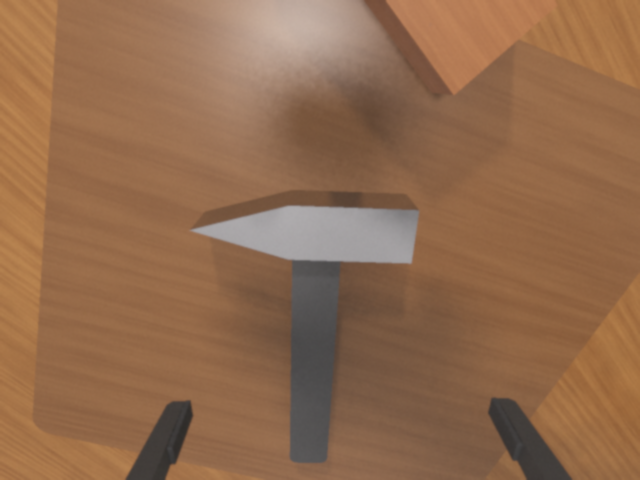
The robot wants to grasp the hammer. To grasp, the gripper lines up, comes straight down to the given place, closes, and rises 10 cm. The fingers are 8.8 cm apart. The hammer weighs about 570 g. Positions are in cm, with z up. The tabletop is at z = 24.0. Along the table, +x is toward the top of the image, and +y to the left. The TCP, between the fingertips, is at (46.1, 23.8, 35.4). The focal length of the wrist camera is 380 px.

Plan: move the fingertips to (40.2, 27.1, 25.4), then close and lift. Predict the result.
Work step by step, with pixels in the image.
Open fingertips: (200, 348) and (347, 347)
Their height above the table: 1.4 cm
Way in: clear.
The fingers overlap it by 0.7 cm from their tips.
Width at the pads: 2.7 cm
Once gripped, the pads press on it about 15° from head-on.
Weight: about 570 g
Center of mass: (323, 238), 7.1 cm horizontally from the middle of where it's gripped
That's more twist than the pads can resist.
Answer: It swings in the fingers, since they grip too far from its center of mass.

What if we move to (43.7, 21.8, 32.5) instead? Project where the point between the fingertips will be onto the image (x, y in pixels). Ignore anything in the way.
(387, 391)

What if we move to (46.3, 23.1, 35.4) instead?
(367, 400)
